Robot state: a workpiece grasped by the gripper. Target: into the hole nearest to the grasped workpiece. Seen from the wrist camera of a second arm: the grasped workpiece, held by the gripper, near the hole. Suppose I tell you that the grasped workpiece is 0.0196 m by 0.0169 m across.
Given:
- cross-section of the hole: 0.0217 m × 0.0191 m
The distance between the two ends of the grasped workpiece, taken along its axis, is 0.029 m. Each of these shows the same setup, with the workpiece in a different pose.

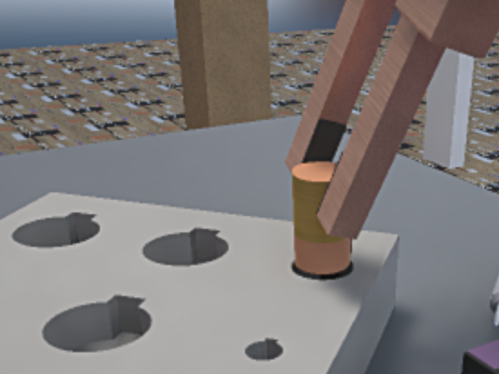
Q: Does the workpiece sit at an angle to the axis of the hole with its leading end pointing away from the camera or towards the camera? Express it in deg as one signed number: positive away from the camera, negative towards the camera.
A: 2

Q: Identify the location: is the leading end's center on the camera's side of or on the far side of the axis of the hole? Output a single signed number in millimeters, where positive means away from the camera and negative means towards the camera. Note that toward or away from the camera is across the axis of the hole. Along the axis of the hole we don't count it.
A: -0.3

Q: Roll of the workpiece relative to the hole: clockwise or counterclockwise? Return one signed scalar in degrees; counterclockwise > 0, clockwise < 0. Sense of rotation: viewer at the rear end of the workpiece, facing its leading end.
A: -29

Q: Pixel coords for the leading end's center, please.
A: [322, 261]

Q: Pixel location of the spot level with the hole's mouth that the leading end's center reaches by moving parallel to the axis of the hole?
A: [322, 266]

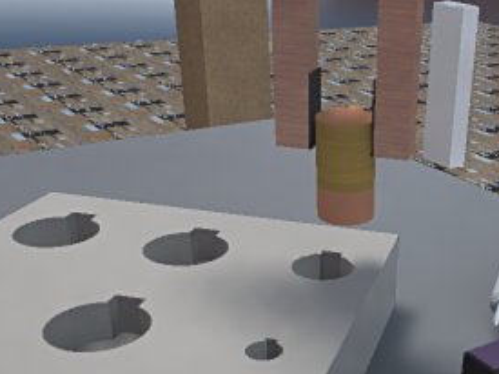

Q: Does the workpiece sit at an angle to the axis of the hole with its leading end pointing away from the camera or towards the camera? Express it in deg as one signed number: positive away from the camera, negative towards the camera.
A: 2

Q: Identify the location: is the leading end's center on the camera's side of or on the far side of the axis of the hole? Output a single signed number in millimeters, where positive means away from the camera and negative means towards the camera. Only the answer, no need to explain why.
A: -1.5

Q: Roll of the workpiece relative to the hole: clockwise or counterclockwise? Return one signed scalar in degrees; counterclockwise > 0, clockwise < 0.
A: -1

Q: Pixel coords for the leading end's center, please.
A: [345, 214]

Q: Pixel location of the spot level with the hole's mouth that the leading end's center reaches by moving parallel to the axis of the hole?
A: [344, 268]
